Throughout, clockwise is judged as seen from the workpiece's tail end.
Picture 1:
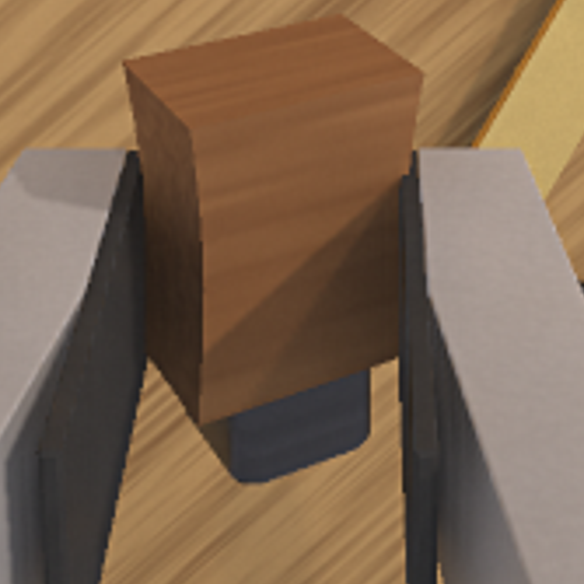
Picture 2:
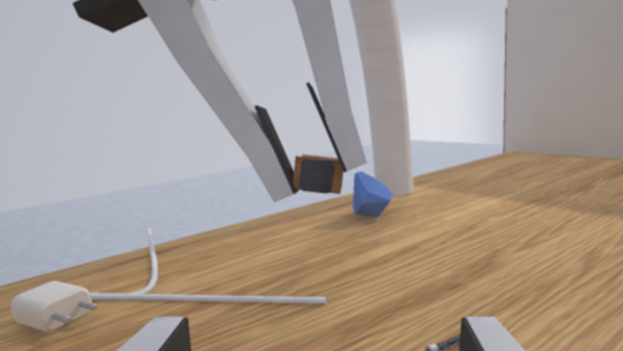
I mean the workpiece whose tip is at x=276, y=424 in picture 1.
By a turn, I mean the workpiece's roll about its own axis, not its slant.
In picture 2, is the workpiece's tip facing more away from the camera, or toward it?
toward
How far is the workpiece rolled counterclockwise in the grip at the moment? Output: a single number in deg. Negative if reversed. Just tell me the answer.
+29
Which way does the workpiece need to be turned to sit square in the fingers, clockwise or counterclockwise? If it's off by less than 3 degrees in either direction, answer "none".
clockwise
